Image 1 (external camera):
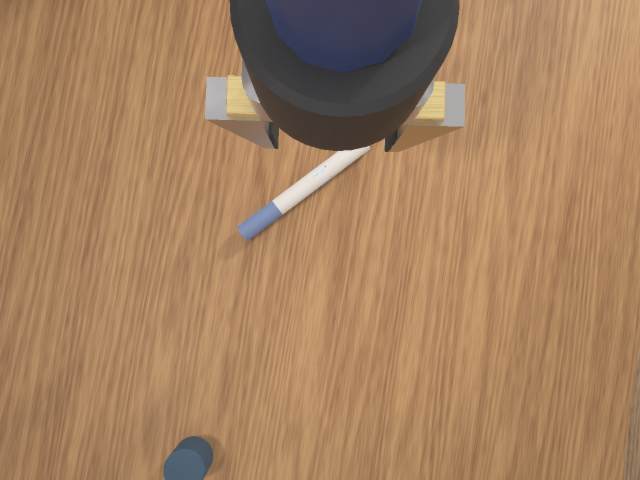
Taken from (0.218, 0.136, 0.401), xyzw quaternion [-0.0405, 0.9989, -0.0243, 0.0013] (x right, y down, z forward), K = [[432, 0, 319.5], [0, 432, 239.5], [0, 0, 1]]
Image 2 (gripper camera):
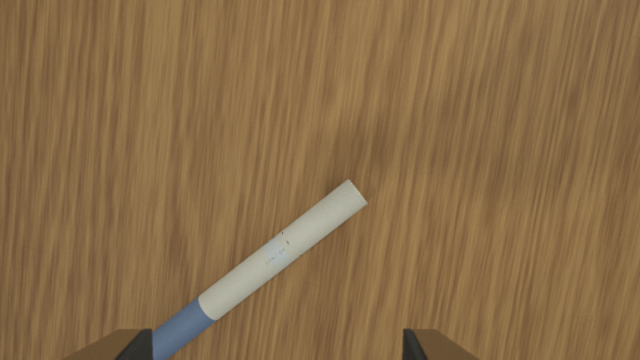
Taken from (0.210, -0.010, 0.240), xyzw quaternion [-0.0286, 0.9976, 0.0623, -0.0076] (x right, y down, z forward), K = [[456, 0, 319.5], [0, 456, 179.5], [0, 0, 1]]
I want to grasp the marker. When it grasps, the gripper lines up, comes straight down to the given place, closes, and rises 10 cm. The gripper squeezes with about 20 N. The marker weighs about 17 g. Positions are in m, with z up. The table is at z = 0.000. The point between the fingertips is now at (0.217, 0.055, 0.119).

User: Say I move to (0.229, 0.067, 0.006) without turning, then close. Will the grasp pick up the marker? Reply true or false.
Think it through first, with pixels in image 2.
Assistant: Open fingertips: (205, 266) and (337, 266)
Their height above the table: 0.006 m
Way in: clear.
The fingers overlap it by 0.010 m from their tips.
Width at the pads: 0.037 m
Once gripped, the pads press on it head-on.
Weight: about 17 g
Center of mass: (252, 273), 0.005 m horizontally from the middle of where it's gripped
The pads can hold that.
Answer: true

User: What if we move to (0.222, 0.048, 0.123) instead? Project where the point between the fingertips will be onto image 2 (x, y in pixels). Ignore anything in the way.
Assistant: (258, 333)

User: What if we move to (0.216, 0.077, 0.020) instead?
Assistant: (294, 294)
